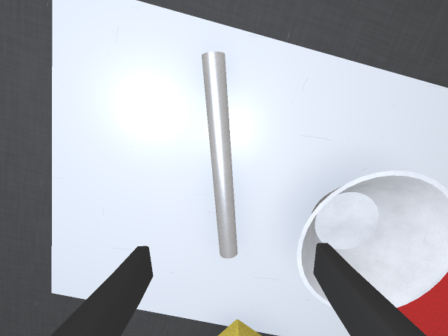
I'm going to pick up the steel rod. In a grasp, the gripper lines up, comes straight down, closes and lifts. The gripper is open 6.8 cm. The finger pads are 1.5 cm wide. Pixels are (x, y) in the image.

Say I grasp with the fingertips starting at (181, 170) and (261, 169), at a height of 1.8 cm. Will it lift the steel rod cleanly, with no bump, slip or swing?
No
